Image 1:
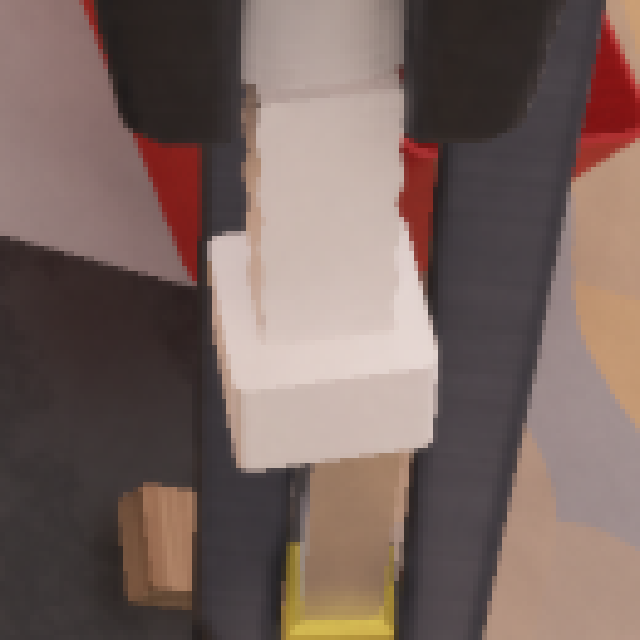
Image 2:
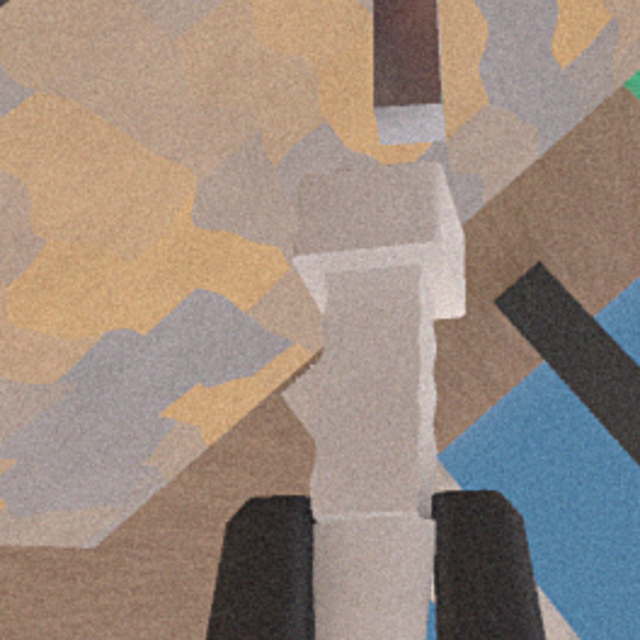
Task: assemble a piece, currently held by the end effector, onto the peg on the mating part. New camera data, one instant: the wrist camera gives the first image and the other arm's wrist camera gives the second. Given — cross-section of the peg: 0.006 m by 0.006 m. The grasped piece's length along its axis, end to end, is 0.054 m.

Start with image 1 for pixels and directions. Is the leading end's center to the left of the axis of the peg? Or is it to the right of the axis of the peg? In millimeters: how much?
left, 2 mm
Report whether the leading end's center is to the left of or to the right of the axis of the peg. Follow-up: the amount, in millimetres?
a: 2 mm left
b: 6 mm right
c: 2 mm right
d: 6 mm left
a
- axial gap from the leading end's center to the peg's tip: 7 mm
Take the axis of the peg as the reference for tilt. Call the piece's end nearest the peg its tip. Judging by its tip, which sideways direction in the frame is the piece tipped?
Right
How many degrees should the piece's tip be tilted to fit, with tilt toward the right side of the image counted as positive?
-2°
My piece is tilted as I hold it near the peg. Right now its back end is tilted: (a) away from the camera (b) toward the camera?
a
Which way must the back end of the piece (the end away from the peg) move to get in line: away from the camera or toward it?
Toward it
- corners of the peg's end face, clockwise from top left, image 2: [373, 107], [441, 103], [445, 141], [380, 145]
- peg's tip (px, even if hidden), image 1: [356, 400]
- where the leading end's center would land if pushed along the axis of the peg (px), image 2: [383, 144]
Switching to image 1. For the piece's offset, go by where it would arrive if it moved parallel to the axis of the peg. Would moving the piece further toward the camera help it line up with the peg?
No
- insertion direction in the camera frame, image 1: [0.01, 0.53, 0.85]
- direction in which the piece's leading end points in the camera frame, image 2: [0.04, -0.78, 0.63]
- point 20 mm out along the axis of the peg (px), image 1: [372, 217]
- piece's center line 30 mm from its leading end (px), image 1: [322, 37]
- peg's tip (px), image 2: [410, 124]
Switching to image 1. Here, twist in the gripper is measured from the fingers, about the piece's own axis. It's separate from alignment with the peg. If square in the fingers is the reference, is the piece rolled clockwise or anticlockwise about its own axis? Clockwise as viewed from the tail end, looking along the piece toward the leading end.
anticlockwise
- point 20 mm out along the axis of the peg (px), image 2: [416, 331]
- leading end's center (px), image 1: [320, 384]
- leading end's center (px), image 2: [384, 205]
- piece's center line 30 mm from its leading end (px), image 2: [372, 549]
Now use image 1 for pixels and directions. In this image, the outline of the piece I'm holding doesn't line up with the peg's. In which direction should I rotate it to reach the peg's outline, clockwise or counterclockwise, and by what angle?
Clockwise, 8°.
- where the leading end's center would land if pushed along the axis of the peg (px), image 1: [317, 438]
